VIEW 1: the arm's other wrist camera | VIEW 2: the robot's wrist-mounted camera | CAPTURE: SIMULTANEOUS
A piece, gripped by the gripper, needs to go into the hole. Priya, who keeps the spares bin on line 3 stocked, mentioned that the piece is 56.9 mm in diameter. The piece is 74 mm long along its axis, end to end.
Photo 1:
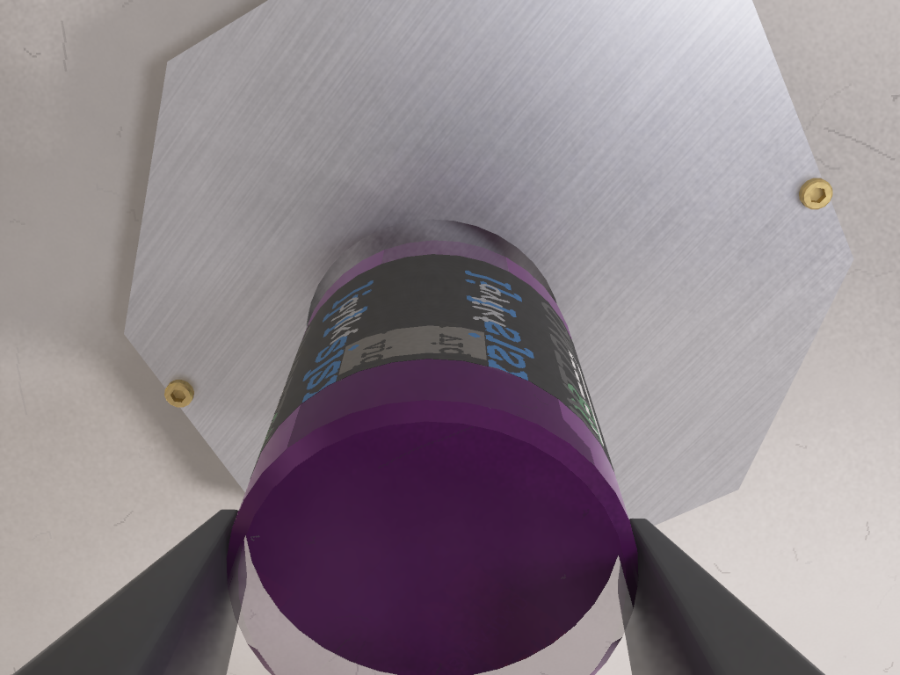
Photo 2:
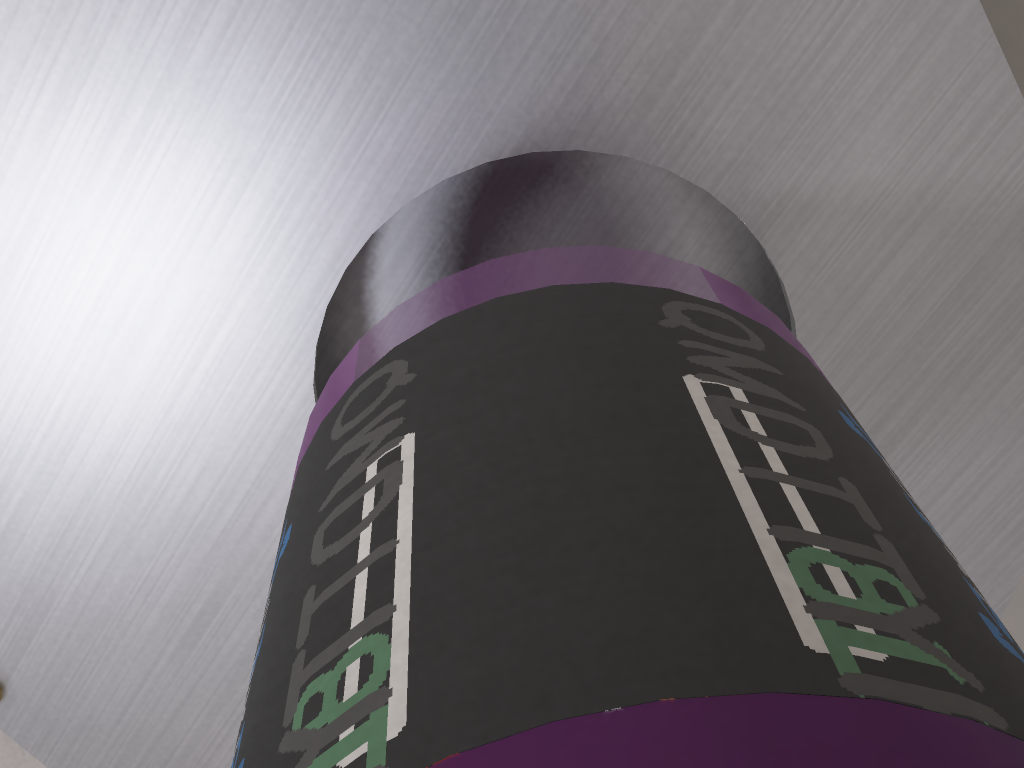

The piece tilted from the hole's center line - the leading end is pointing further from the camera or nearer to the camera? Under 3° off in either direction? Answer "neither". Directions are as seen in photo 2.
neither

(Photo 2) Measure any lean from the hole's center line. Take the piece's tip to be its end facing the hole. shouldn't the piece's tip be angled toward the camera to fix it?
no
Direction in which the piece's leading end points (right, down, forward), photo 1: [0.00, -0.38, 0.93]

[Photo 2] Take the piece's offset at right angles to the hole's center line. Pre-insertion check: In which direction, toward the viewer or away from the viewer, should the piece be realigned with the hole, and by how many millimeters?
Toward the viewer, 3 mm
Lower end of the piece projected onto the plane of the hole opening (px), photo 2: [551, 411]
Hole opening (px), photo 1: [434, 342]
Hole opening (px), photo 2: [558, 391]
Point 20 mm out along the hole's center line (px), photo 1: [432, 382]
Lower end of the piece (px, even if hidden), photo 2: [568, 491]
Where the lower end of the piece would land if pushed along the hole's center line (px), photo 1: [438, 331]
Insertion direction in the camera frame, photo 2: [-0.06, -0.43, 0.90]
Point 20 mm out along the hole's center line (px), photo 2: [578, 476]
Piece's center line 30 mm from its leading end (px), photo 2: [610, 697]
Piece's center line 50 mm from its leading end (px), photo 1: [434, 498]
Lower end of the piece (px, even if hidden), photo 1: [437, 367]
